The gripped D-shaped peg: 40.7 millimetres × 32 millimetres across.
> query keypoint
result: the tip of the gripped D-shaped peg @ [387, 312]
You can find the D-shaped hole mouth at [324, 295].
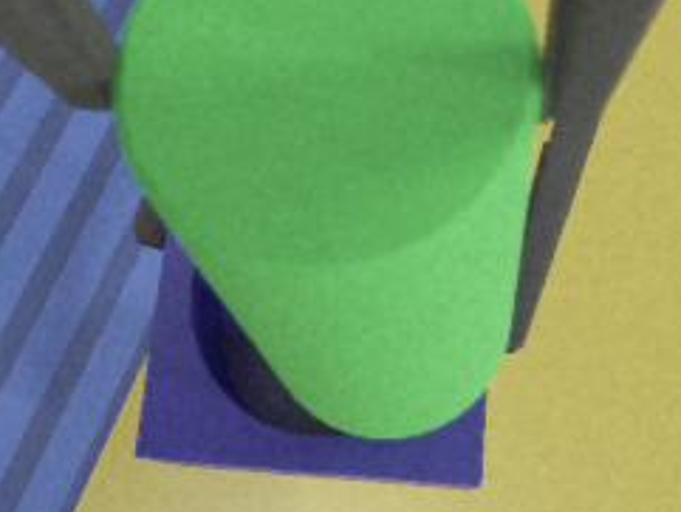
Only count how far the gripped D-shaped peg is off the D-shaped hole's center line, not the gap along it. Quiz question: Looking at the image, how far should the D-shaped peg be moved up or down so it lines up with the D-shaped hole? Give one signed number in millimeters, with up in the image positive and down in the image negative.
+2.9 mm

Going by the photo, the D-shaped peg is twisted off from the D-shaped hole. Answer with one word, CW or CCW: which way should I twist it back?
CW

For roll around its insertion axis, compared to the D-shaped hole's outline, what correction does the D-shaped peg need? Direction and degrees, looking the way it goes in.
Clockwise 8°

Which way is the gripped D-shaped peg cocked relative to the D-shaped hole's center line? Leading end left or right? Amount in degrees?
right, 2°

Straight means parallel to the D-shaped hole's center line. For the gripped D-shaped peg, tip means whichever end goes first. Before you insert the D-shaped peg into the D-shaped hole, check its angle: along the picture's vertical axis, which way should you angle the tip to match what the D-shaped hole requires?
Up

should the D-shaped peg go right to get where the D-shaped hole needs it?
no

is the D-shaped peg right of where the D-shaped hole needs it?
yes
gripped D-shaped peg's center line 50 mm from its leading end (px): [366, 226]
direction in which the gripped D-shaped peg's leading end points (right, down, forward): [0.04, 0.42, 0.91]
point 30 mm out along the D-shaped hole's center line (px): [311, 264]
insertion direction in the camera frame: [0.01, 0.34, 0.94]
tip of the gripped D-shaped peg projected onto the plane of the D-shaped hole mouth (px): [387, 313]
